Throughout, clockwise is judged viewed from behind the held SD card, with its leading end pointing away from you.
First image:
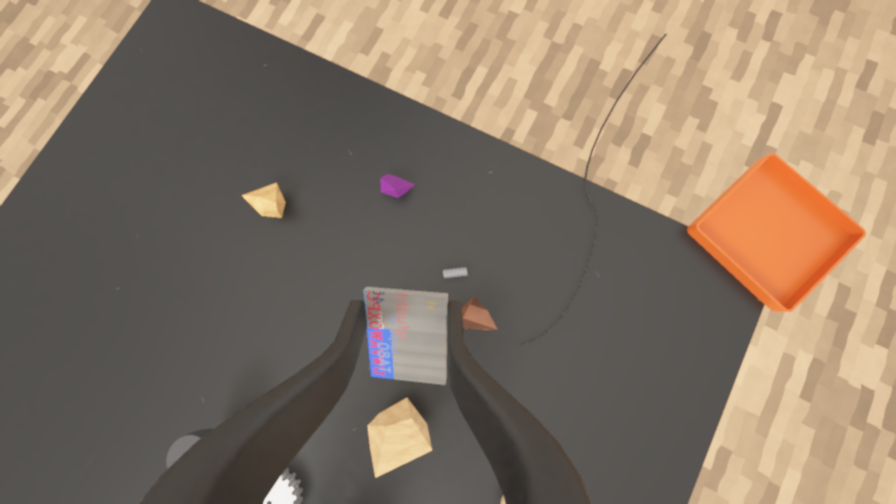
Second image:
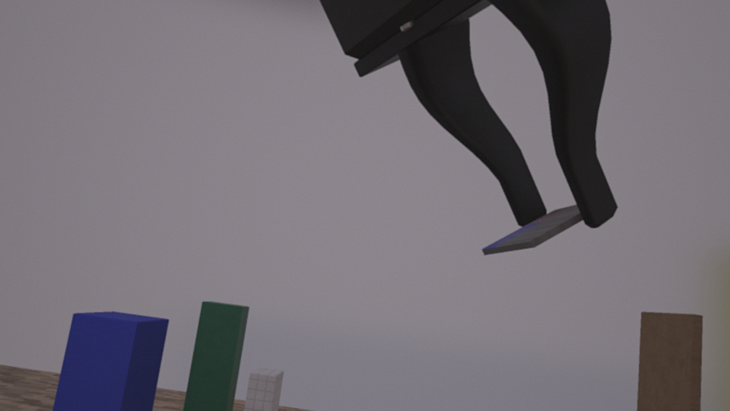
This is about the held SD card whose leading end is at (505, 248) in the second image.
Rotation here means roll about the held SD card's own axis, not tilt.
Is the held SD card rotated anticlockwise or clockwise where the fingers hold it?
clockwise
